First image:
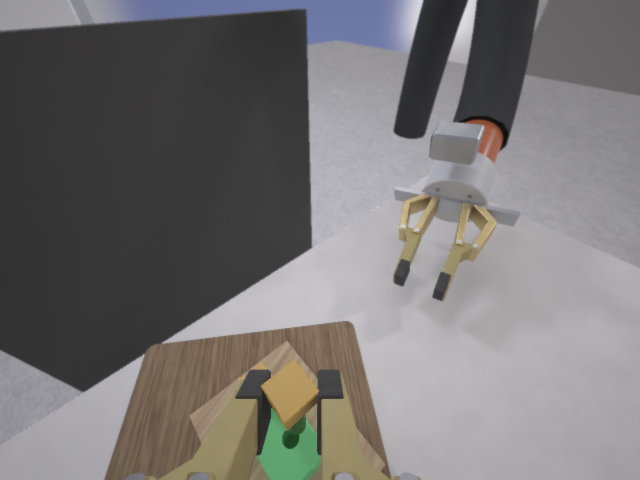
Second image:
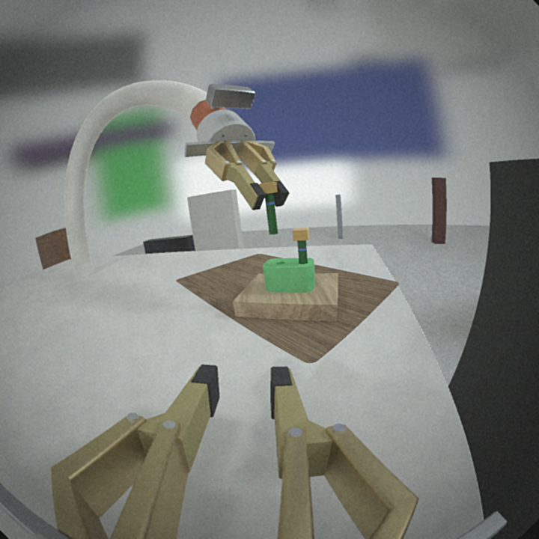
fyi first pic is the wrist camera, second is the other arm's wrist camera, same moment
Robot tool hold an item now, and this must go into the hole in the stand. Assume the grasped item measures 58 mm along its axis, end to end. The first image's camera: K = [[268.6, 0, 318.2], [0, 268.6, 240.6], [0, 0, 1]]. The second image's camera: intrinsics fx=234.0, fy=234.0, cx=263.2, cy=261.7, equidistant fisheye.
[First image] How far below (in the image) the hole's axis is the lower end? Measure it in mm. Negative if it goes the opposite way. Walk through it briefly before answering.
Lower end at [296, 423], hole at [290, 438]
Gap along the axis ≈ 36.4 mm
Pushed straight in, it lands at [300, 437]
Its miss has a component of 0.9 px up in the image
Scale that way ≈ 1.94 px/mm
Offset = 0.9 / 1.94 = 0.5 mm
Final answer: -0.5
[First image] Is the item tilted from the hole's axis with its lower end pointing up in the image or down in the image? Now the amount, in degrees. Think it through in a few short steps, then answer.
Lower end at [296, 423]
50 mm back along its center line: [291, 395]
If it were straight, that would be at [289, 395]
The difference has a component of 0.0 px up in the image
At about 2.75 px/mm, that's 0.0 / 2.75 = 0.0 mm
Its top leans asin(0.0 / 50) = 0° that way
Final answer: 0°
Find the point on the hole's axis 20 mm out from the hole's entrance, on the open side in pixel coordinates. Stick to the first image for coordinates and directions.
[288, 431]
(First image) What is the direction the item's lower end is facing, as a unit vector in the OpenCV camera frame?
[-0.01, 0.71, 0.70]
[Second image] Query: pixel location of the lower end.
[273, 233]
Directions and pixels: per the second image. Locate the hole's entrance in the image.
[280, 263]
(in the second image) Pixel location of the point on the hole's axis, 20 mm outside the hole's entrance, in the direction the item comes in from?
[279, 246]
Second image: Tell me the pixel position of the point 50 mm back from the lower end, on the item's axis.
[268, 189]
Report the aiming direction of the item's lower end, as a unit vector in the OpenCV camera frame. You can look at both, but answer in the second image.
[0.12, 0.95, 0.29]
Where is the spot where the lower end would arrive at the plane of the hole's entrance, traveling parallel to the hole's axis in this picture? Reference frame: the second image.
[276, 264]
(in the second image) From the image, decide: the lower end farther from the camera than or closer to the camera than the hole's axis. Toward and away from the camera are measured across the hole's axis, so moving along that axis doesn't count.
closer
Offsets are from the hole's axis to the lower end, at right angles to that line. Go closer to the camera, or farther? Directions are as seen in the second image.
Farther.
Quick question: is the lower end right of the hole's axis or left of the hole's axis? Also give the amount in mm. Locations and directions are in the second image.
left, 4.6 mm
